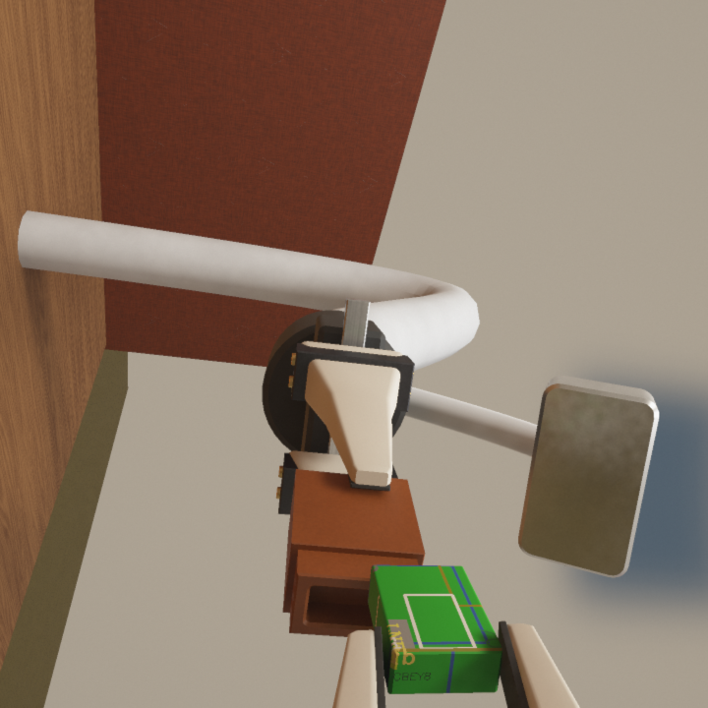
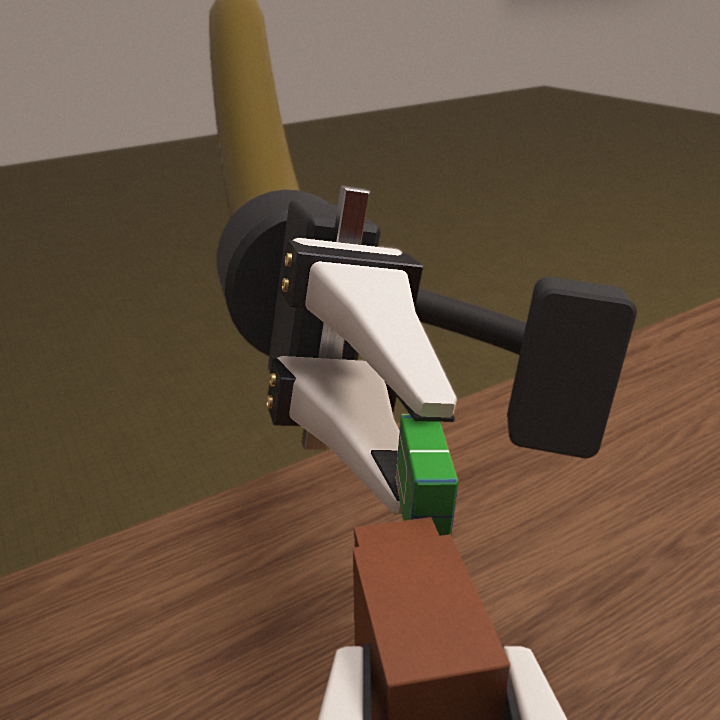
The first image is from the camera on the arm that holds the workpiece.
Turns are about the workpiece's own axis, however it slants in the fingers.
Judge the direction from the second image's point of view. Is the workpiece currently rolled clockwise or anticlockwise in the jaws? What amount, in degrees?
8° anticlockwise
